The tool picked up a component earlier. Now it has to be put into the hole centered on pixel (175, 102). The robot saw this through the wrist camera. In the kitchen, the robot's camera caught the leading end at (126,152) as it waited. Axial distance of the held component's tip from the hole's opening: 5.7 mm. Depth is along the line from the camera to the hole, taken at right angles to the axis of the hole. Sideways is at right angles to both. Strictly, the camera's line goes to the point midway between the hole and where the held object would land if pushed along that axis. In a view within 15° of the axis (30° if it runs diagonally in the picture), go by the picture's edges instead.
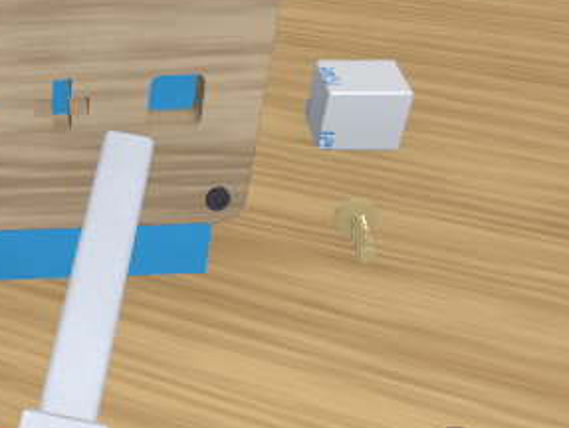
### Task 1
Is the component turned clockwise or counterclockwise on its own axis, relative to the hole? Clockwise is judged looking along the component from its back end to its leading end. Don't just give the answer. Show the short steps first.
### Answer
Across its leading end, its midline runs from (102,148) to (151,157)
Matched to the hole, that would run from (102,149) to (151,155)
So it's rolled about 5° clockwise
Final answer: clockwise
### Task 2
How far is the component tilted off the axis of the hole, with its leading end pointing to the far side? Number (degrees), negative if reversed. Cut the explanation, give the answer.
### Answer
-14
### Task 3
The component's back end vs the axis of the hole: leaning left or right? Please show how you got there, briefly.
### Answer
Leading end at (126,152)
50 mm back along its center line: (69,408)
If it were straight, that would be at (166,335)
The difference has a component of 120.9 px left
At about 7.35 px/mm, that's 120.9 / 7.35 = 16.4 mm
Its back end leans asin(16.4 / 50) = 19° that way, so its leading end points right
Final answer: left
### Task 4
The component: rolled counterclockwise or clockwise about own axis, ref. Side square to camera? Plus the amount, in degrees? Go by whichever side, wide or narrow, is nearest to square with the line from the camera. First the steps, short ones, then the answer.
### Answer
Across its leading end, its midline runs from (102,148) to (151,157)
Square to the camera, that would run from (102,147) to (151,157)
So it's rolled about 2° counterclockwise
Final answer: 2 degrees counterclockwise
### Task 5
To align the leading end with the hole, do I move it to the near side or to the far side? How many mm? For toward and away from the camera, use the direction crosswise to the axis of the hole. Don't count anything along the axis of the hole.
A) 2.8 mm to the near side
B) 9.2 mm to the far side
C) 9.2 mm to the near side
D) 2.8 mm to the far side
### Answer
A
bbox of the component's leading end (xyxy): [99, 129, 155, 174]
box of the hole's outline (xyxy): [146, 73, 206, 130]
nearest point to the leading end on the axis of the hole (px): (180,117)
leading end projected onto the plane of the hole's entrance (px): (123,137)
